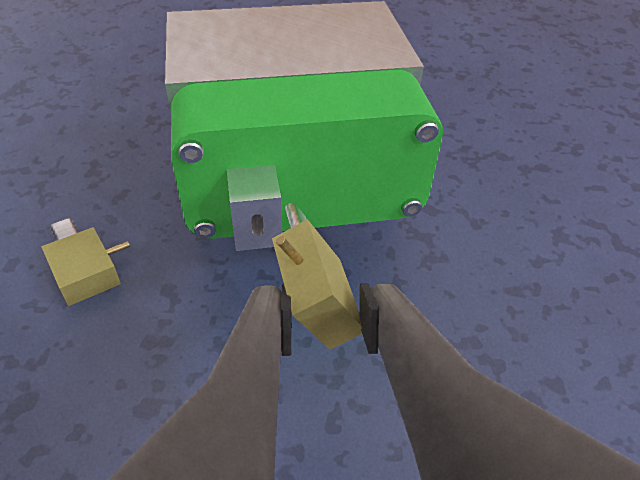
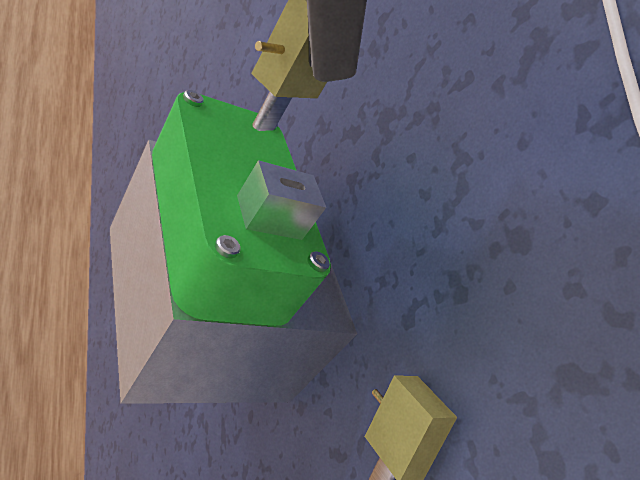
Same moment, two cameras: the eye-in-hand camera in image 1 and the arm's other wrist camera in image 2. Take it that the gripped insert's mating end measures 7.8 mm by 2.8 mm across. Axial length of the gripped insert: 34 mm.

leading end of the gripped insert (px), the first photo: [295, 212]
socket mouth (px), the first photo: [257, 225]
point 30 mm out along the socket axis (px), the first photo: [270, 315]
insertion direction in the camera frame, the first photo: [-0.18, -0.72, 0.67]
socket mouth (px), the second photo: [292, 184]
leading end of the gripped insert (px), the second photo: [263, 127]
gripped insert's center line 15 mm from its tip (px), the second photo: [290, 77]
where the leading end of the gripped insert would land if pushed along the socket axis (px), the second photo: [248, 152]
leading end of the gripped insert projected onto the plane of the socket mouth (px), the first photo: [290, 189]
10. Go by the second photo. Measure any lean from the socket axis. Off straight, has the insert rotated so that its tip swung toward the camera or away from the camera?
Toward the camera
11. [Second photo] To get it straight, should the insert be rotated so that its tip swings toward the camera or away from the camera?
Away from the camera
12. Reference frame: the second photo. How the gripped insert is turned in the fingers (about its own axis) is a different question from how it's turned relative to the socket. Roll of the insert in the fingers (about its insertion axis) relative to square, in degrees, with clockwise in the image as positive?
-27.9°
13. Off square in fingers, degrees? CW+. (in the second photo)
-27.9°
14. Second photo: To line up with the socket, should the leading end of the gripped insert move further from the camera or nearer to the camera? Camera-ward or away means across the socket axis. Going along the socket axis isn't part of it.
nearer
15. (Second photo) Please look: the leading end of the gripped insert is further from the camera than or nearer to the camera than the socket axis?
further
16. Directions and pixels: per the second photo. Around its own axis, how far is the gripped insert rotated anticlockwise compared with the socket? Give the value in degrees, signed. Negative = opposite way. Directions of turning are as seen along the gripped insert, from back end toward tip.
28.2
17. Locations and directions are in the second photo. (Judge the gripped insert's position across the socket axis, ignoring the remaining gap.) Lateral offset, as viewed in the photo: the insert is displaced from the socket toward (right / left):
Left
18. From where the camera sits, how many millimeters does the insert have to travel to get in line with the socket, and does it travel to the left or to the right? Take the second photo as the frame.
14 mm, to the right
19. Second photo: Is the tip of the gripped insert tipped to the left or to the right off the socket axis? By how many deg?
1.6 deg right
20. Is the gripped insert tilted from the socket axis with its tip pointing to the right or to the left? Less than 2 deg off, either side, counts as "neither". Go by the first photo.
left
